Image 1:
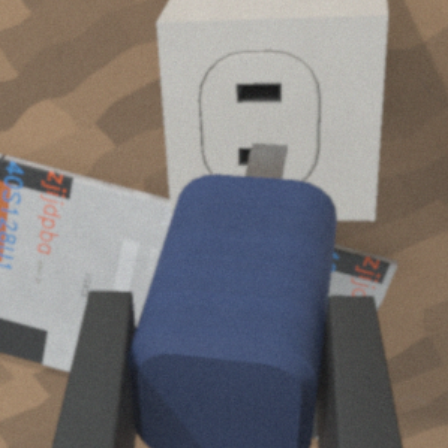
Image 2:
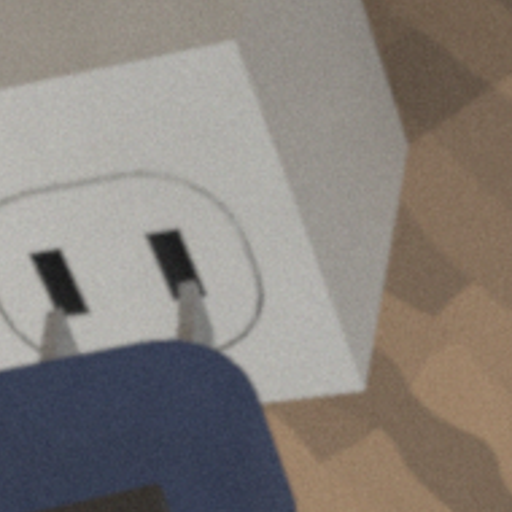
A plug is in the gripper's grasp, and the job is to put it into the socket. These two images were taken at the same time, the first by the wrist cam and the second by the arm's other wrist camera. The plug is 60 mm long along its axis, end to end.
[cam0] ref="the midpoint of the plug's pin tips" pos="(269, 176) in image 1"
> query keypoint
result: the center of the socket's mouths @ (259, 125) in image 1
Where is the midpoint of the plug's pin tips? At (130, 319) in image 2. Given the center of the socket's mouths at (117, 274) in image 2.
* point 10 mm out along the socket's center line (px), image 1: (254, 146)
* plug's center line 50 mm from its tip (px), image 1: (228, 367)
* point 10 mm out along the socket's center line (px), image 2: (92, 339)
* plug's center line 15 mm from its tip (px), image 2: (120, 432)
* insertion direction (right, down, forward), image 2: [0.24, -0.58, 0.78]
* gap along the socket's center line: 11 mm
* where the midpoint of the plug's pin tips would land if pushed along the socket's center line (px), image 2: (157, 245)
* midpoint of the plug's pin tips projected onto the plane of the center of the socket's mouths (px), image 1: (273, 151)
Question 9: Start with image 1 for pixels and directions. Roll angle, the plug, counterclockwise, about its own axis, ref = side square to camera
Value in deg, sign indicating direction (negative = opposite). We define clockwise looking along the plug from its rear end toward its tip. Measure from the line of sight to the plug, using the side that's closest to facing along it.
8
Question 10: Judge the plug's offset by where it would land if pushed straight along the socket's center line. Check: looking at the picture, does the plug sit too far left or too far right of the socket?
Too far right
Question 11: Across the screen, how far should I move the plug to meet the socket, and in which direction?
4 mm to the left
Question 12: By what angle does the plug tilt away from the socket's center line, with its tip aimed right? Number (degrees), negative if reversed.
1
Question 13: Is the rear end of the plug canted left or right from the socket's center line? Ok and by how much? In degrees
left, 1 degree
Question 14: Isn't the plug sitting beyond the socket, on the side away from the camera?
Yes
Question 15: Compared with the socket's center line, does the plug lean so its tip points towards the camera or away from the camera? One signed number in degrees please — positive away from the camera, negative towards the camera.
-10
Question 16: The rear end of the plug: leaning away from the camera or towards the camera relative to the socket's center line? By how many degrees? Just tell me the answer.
away, 10 degrees
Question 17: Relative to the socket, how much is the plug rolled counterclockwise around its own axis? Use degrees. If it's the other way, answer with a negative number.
-3
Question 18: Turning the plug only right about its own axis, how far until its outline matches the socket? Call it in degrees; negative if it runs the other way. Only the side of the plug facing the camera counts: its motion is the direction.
-3
